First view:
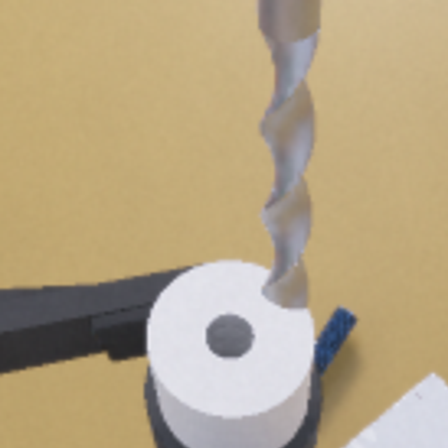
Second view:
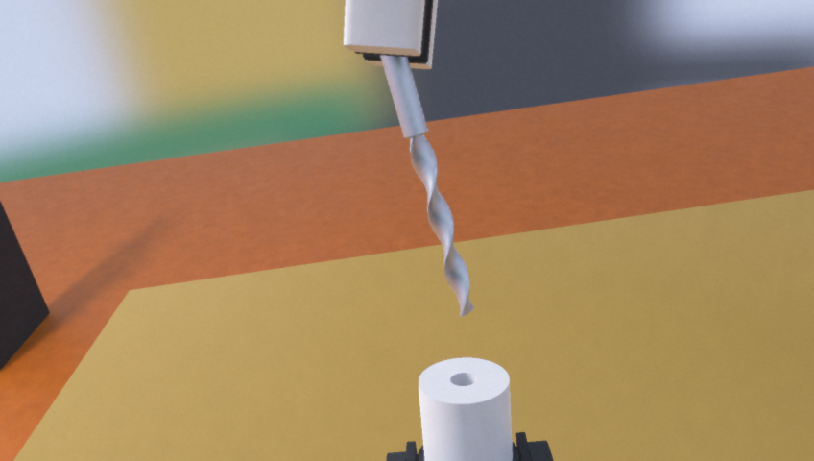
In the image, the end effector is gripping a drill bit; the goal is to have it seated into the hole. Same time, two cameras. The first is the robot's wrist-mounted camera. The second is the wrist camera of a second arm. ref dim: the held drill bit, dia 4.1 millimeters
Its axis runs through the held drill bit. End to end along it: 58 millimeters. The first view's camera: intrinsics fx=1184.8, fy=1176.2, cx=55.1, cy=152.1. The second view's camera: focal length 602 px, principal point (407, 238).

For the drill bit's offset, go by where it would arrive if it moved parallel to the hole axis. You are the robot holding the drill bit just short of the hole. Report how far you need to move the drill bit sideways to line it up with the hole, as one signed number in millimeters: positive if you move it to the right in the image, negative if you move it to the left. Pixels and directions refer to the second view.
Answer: -1.4 mm
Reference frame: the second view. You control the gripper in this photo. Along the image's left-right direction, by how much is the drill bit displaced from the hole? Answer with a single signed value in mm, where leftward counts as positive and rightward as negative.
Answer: -1.4 mm
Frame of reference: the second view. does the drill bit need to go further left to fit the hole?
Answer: yes
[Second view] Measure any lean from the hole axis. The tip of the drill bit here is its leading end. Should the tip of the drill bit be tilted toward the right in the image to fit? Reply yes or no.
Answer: no
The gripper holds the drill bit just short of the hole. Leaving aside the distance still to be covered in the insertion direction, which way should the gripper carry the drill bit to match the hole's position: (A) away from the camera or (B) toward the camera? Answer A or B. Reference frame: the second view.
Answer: B
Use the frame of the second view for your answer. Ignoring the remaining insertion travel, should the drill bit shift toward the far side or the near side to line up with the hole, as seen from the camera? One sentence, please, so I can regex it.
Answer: It should shift toward the near side.
